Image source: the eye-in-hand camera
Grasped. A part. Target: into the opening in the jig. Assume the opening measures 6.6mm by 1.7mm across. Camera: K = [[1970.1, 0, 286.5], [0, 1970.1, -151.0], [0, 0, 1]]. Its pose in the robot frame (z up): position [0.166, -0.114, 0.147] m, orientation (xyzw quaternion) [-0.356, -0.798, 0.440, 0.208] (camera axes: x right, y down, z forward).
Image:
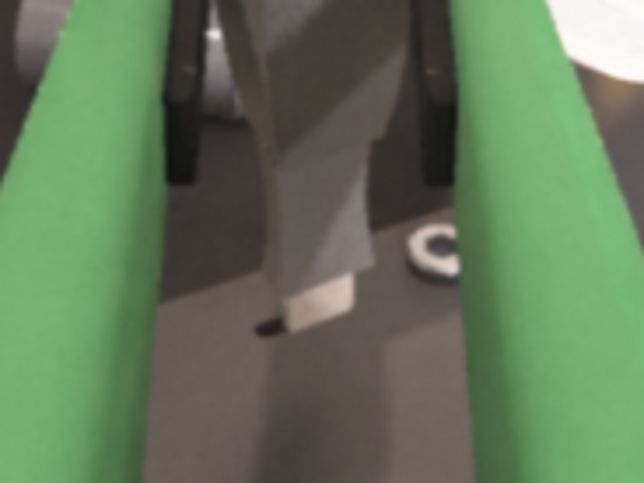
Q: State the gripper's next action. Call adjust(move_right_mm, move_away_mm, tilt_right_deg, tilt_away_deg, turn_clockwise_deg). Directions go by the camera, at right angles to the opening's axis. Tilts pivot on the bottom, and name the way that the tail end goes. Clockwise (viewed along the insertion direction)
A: adjust(-2.2, 5.1, 3, 5, 0)

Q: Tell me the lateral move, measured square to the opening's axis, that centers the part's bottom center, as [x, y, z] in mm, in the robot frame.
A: [-2.5, -5.0, 0.0]

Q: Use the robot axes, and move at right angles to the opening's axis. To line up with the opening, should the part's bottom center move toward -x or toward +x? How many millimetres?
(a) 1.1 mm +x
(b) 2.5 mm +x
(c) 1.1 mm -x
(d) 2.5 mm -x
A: d

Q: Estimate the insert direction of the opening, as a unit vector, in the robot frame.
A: [0.00, 0.00, -1.00]

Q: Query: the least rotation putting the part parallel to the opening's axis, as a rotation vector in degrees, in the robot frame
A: [1, -5, 0]

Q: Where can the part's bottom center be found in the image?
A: (319, 316)

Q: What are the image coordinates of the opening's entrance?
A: (291, 320)

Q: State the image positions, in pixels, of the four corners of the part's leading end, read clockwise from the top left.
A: (283, 325), (349, 299), (354, 307), (289, 334)

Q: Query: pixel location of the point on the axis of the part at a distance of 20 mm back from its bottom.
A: (314, 133)

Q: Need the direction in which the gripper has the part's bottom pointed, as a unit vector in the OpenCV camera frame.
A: [0.03, 0.80, 0.60]

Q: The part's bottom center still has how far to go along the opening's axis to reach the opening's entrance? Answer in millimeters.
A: 5.7 mm

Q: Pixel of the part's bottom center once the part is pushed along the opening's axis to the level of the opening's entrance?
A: (317, 368)
